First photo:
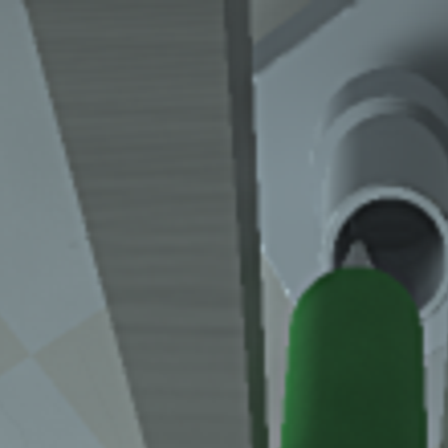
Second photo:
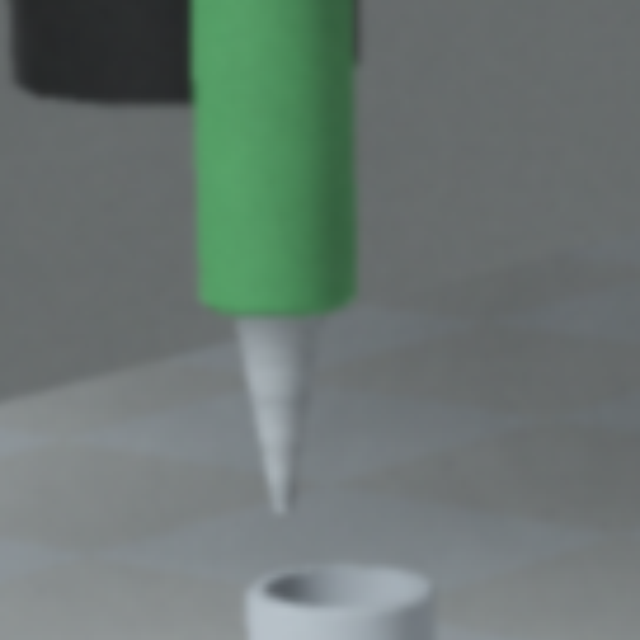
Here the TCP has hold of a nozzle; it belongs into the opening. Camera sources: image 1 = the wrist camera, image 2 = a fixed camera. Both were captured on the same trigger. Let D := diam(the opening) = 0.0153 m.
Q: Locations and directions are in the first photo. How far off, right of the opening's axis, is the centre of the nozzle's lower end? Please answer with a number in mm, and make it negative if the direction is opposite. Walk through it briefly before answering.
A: Tip at (357,250), opening at (389,261)
Gap along the axis ≈ 7.5 mm
Pushed straight in, it lands at (358,223)
Its miss has a component of 31.1 px left
Scale that way ≈ 7.57 px/mm
Offset = 31.1 / 7.57 = 4.1 mm
Final answer: -4.1
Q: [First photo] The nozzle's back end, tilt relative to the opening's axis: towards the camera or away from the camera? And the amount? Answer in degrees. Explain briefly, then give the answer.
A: If it were straight, the nozzle would be seen about 23° from end-on
It's seen about 23° from end-on
Its back end leans 23 - 23 = 0°
Final answer: 0 degrees
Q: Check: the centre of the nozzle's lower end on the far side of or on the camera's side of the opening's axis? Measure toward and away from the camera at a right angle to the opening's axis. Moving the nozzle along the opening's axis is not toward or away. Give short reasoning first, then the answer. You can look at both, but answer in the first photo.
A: The first photo: tip at (357,250), opening at (389,261)
The second photo: tip at (283,510), opening at (341,587)
Let g be the gap along the axis, d the offset away from the first photo's camera, and s the offset to the right in the first photo
s ≈ -4.1 mm
In the first photo it looks -1.4 mm out along the axis: 0.39 g + 0.92 d + 0.03 s = -1.4
In the second photo it looks 7.9 mm out along the axis: 0.97 g - 0.24 d + 0.09 s = 7.9
Solving: g = 7.4 mm, d = -4.5 mm
Final answer: camera's side
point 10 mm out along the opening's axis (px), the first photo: (389,298)
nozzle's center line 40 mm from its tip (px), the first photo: (355,421)
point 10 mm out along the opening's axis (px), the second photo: (339,491)
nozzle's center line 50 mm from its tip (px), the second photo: (272,20)
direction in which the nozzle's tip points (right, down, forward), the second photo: [0.07, 0.97, 0.22]
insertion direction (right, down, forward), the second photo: [0.07, 0.97, 0.22]
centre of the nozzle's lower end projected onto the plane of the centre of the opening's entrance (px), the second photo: (285,581)
